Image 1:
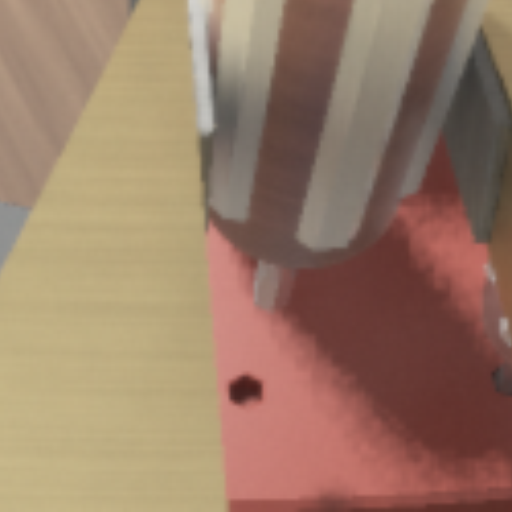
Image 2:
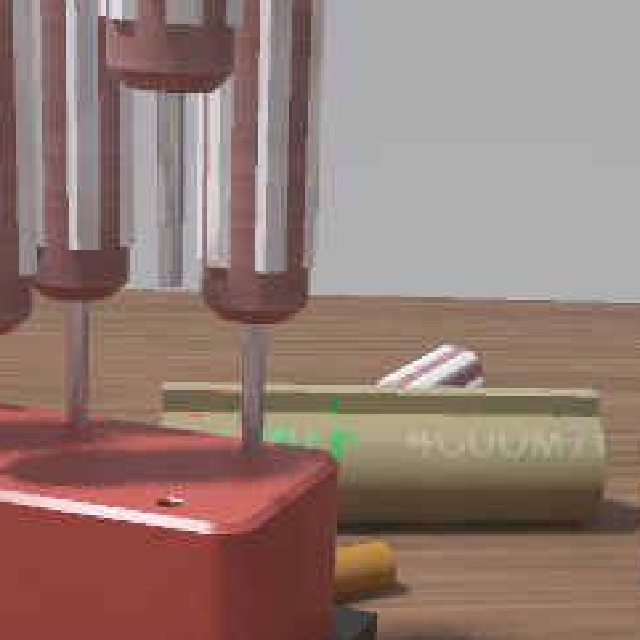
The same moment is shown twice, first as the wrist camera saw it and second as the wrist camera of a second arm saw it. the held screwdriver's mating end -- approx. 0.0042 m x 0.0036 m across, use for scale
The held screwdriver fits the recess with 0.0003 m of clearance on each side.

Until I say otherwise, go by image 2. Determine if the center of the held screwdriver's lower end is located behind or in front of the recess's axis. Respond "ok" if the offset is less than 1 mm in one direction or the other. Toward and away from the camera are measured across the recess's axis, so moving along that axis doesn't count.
ok
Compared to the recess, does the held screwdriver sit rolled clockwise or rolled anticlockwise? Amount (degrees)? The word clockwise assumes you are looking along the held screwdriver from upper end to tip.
Unclear from this view: probably between 24° clockwise and 6° anticlockwise. A closer look or another angle would help.
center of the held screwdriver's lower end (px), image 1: (270, 296)
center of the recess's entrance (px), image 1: (246, 391)
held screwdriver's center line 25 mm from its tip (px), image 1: (291, 207)
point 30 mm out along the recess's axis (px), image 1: (265, 316)
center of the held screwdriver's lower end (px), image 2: (170, 285)
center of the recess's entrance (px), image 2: (169, 502)
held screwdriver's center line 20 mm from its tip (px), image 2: (170, 156)
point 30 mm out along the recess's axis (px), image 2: (170, 323)
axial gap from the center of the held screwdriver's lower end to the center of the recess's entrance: 36.2 mm
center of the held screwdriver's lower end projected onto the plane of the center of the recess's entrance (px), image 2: (168, 502)
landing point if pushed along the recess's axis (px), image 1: (246, 390)
